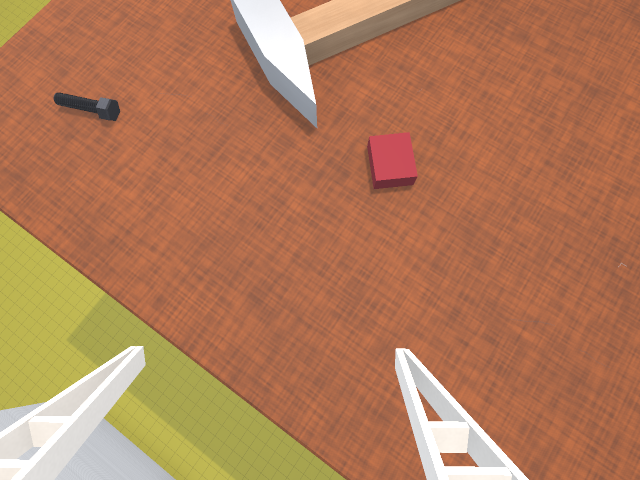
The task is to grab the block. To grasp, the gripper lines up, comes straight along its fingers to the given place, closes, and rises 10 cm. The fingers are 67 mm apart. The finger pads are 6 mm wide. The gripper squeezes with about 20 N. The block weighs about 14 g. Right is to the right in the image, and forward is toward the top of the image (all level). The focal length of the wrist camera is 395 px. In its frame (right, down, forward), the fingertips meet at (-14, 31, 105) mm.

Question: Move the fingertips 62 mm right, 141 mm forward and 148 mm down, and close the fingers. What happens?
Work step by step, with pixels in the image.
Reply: Open fingertips: (345, 150) and (438, 149)
Their height above the table: 14 mm
Way in: clear.
The fingers overlap it by 3 mm from their tips.
Width at the pads: 29 mm
Once gripped, the pads press on it about 10° from head-on.
Weight: about 14 g
Center of mass: (391, 160)
The pads can hold that.
Answer: It's held firmly, and lifts cleanly.

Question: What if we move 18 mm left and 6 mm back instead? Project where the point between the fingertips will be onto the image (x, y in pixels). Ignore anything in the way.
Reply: (198, 379)

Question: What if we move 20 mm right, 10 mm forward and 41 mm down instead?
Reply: (338, 328)

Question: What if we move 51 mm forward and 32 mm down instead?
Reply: (285, 216)

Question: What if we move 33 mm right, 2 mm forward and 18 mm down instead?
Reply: (384, 349)
